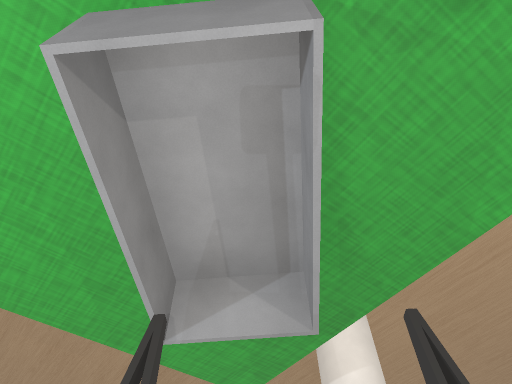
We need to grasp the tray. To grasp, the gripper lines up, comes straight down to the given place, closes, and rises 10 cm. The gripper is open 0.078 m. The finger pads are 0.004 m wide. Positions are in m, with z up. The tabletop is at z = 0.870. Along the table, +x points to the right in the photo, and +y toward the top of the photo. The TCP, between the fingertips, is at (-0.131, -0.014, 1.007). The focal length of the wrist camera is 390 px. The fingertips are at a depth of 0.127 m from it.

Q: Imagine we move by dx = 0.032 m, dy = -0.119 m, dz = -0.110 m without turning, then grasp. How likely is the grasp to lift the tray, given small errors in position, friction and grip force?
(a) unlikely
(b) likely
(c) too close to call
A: b
